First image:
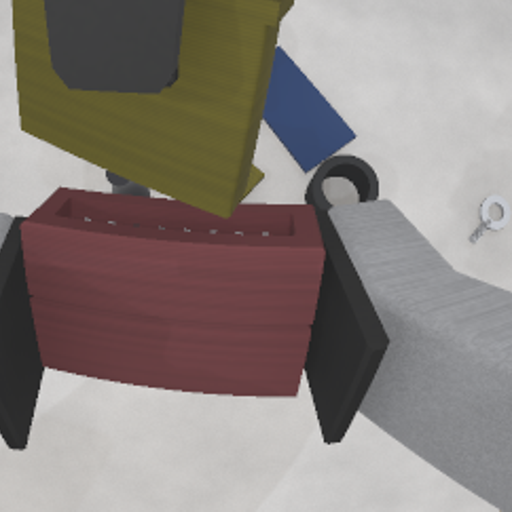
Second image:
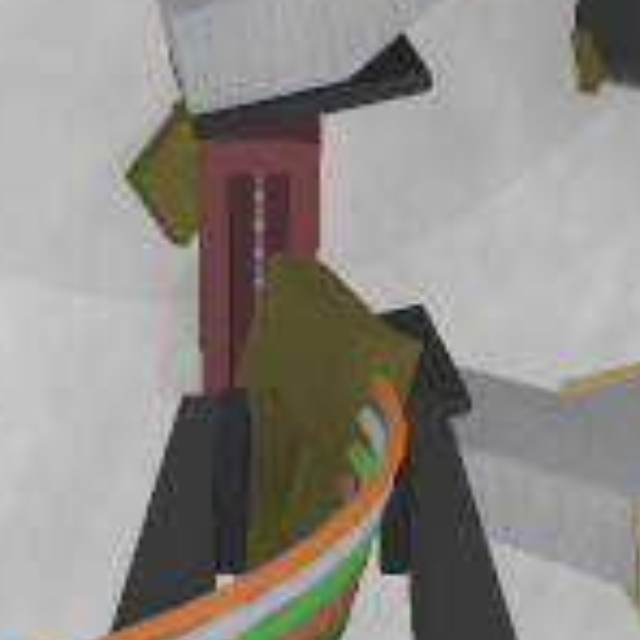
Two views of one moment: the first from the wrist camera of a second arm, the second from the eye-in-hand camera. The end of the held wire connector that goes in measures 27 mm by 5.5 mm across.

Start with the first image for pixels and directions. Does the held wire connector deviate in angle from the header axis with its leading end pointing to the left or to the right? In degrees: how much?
3° left

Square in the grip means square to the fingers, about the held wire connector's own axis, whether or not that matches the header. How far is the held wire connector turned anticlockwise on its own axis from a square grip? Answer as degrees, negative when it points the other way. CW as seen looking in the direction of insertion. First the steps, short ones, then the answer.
Across its leading end, its midline runs from (33, 120) to (238, 204)
Square in the fingers, that would run from (16, 136) to (245, 181)
So it's rolled about 17° clockwise
Answer: -17

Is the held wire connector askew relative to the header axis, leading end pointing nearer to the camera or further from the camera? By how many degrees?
19° further

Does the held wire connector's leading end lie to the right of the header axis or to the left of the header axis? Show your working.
Leading end at (125, 161), header at (174, 218)
Gap along the axis ≈ 6.8 mm
Pushed straight in, it lands at (126, 215)
Its miss has a component of 48.2 px to the left
Scale that way ≈ 8.73 px/mm
Offset = 48.2 / 8.73 = 5.5 mm
Answer: left

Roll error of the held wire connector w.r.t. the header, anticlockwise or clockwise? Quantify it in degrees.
17° clockwise

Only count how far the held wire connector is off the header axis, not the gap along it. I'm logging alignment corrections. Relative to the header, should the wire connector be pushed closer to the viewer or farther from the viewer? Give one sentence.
It should be pushed closer to the viewer.

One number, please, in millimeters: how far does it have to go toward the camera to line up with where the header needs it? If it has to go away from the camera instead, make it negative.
+0.8 mm

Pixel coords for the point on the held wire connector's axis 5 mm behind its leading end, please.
(126, 125)

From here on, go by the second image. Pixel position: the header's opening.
(258, 303)

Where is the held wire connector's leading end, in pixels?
(259, 389)

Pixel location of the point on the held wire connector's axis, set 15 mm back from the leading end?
(308, 456)

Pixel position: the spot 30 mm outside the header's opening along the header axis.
(247, 477)

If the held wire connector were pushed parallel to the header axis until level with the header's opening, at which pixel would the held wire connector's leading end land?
(261, 353)

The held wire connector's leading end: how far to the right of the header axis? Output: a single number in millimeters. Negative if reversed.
0.6

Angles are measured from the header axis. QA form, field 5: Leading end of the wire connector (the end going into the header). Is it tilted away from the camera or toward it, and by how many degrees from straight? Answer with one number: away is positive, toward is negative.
8°

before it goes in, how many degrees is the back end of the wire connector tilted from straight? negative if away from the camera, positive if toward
+8°

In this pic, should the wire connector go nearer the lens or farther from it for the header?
Nearer

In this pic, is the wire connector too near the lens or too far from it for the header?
Too far
